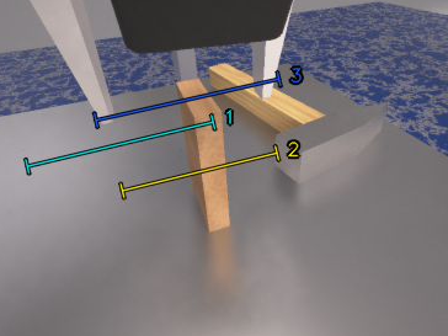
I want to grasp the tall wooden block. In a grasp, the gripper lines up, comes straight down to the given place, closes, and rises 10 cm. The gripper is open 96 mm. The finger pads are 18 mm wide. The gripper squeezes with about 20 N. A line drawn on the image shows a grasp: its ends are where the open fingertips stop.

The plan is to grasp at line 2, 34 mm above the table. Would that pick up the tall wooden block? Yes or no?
Yes
